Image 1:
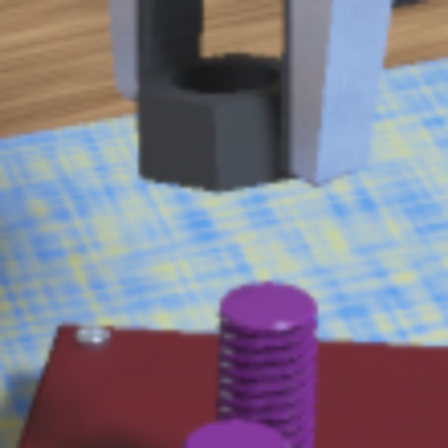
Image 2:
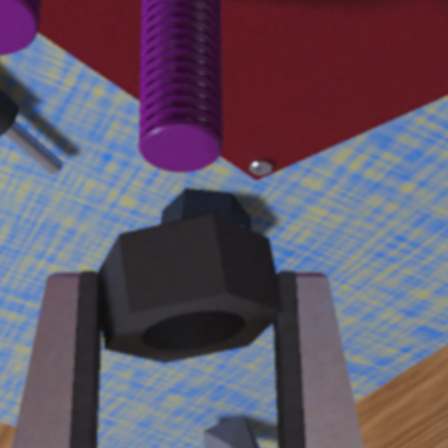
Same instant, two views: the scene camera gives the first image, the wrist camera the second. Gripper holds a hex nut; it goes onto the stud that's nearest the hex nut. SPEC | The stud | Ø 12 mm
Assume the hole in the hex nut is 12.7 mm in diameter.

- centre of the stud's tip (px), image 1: (268, 303)
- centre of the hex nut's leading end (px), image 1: (229, 164)
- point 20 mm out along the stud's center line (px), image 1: (272, 146)
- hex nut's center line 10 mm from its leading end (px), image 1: (225, 79)
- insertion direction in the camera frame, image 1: [-0.03, 0.96, 0.27]
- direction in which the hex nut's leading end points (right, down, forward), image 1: [0.04, 0.99, 0.14]
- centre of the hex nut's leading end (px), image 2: (181, 255)
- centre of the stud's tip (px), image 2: (180, 151)
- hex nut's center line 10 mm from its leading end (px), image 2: (193, 329)
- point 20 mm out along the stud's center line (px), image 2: (180, 280)
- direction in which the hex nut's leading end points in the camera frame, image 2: [-0.15, -0.92, 0.36]
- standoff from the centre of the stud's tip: 19.8 mm
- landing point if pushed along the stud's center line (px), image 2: (181, 122)
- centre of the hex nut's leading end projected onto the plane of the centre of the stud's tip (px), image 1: (226, 320)

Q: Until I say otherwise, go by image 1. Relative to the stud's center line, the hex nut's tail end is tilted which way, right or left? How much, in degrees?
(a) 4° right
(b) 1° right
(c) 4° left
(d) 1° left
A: c

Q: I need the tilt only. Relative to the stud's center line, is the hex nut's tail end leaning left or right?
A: left

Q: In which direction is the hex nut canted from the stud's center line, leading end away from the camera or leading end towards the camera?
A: towards

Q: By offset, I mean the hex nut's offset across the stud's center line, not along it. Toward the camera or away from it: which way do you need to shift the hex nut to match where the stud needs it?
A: Away

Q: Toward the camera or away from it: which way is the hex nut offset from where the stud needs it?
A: Toward
